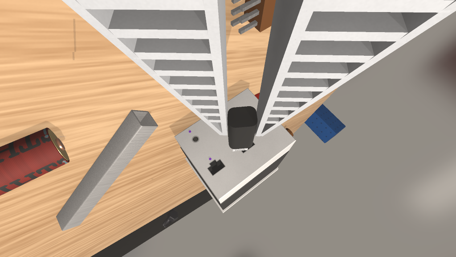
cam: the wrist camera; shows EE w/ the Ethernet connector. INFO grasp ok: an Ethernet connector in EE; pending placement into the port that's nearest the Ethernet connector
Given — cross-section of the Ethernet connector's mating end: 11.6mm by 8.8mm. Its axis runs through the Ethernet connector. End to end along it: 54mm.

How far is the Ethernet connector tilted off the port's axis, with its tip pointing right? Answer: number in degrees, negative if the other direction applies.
0

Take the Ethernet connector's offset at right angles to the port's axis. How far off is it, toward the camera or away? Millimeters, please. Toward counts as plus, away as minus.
+5 mm

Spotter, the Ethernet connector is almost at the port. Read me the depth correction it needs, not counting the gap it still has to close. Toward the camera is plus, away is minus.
-5 mm

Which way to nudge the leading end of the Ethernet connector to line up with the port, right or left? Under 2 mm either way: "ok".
right

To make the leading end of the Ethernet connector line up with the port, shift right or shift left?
right

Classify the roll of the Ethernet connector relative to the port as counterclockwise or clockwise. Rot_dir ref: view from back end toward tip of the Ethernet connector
clockwise
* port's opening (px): (246, 145)
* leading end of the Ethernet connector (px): (239, 146)
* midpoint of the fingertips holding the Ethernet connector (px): (241, 127)
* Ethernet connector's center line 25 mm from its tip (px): (240, 135)
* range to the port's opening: 19.4 cm
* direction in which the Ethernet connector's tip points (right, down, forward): [0.01, 0.39, 0.92]
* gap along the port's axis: 9 mm
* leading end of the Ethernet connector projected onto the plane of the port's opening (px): (239, 150)
